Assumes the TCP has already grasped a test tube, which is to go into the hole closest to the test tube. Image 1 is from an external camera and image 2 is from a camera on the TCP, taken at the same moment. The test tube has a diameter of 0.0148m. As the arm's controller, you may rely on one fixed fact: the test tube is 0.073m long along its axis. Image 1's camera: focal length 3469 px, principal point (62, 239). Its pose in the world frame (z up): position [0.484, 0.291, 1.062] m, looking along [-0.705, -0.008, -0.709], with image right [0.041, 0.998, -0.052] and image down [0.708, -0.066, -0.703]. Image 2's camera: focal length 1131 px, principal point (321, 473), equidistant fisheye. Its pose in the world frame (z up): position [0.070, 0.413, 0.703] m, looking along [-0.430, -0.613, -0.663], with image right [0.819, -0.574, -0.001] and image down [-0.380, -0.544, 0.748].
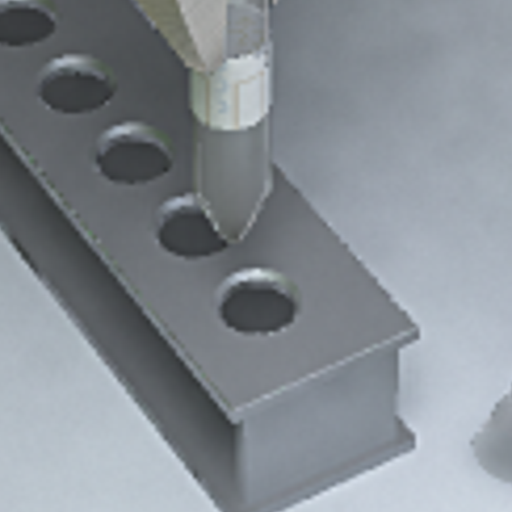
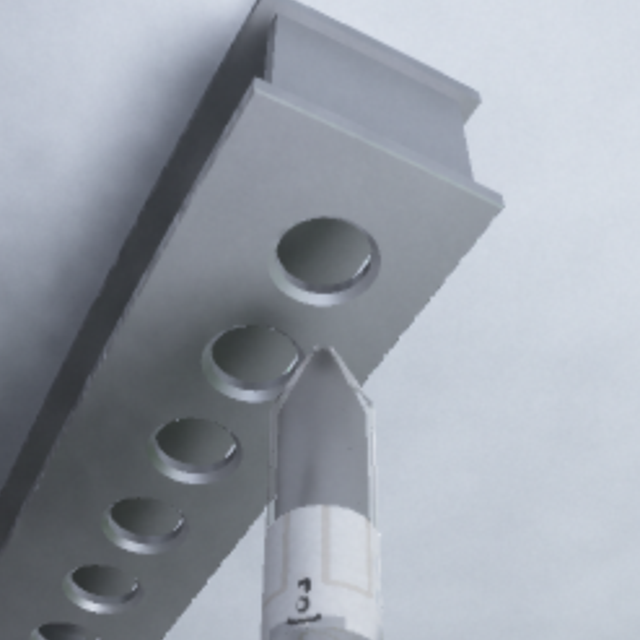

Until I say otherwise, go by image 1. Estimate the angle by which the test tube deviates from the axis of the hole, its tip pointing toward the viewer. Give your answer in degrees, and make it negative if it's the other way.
0
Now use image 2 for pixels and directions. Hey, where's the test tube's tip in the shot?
(322, 353)
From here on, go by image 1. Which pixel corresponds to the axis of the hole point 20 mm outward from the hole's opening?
(256, 231)
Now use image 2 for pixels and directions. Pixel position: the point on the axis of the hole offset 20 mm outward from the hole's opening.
(323, 346)
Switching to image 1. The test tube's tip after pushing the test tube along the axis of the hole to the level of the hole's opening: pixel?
(233, 291)
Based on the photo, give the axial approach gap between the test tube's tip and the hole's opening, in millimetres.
15.3 mm
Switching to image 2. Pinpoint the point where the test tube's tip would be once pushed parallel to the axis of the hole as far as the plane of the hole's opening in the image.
(322, 289)
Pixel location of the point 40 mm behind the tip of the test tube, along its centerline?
(321, 565)
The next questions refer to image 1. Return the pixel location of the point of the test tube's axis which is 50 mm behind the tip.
(230, 49)
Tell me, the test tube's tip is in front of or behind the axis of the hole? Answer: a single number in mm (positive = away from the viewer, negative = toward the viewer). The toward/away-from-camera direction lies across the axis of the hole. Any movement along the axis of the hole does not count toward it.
3.0
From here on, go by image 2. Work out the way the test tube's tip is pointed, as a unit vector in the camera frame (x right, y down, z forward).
[0.00, -0.74, 0.67]
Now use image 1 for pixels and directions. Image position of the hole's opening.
(257, 301)
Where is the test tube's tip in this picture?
(232, 237)
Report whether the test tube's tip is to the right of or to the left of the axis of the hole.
left
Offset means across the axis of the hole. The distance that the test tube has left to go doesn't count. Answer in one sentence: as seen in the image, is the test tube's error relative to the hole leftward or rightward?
Its error is leftward.
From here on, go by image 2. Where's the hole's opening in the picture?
(323, 261)
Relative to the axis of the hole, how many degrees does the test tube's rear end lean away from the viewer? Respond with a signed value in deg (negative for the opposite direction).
-1
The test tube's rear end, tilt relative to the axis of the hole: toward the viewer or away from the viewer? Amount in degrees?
toward, 1°
